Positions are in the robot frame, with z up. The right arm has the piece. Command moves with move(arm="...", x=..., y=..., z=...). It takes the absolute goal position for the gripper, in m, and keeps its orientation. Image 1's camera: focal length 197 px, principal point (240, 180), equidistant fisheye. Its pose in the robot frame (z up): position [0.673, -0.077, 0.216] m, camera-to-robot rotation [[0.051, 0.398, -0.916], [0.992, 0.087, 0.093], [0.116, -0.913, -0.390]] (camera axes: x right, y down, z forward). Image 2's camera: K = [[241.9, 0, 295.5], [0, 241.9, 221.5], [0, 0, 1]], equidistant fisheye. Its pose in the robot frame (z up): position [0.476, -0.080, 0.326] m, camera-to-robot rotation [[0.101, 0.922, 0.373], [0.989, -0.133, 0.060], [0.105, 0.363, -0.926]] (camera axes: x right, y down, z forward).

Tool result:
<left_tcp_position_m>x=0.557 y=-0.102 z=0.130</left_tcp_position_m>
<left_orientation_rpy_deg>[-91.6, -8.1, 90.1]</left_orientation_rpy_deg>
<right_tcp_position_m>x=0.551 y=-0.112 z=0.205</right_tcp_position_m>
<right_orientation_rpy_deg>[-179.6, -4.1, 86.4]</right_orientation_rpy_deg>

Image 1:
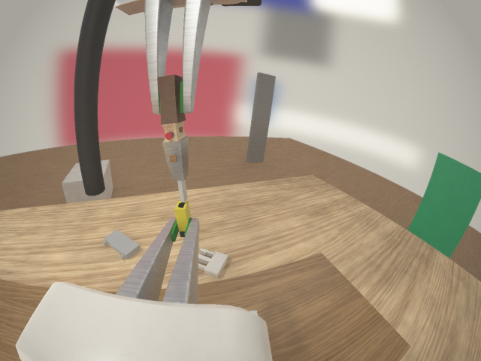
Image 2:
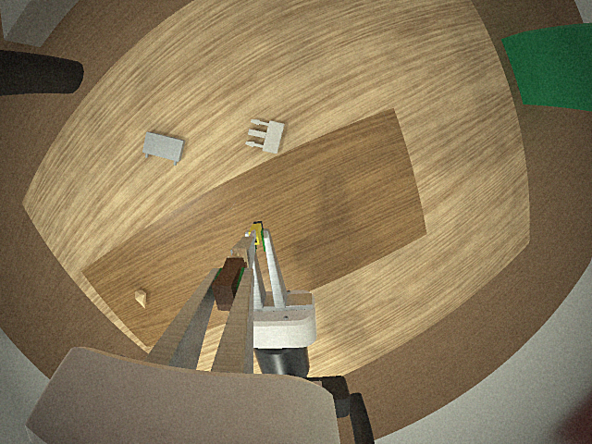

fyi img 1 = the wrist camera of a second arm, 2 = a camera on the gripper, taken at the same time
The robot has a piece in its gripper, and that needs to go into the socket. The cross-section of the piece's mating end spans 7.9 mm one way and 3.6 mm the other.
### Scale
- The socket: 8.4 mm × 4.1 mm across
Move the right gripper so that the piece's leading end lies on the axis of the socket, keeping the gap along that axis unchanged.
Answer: move(arm="right", x=0.556, y=-0.113, z=0.205)

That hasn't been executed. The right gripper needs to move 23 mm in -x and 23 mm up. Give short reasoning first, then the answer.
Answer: Now at x=0.551 y=-0.112 z=0.205
Move by x=-0.023 y=0.000 z=0.023
x: 0.551 - 0.023 = 0.528
y: -0.112 + 0.000 = -0.112
z: 0.205 + 0.023 = 0.228
=> move(arm="right", x=0.528, y=-0.112, z=0.228)
